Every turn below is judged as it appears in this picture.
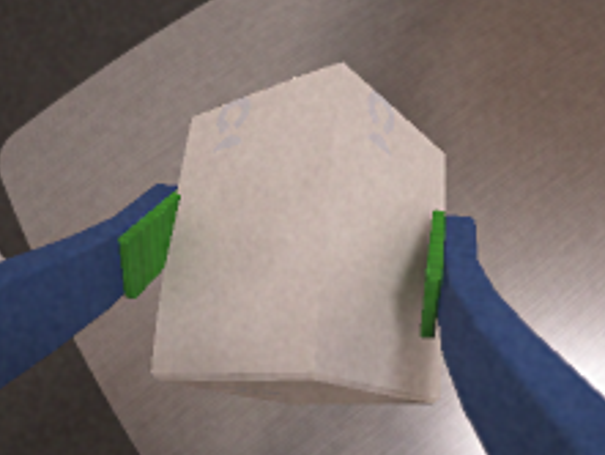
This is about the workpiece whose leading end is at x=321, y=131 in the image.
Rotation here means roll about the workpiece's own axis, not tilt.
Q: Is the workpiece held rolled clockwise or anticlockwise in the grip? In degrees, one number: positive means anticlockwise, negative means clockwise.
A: 31
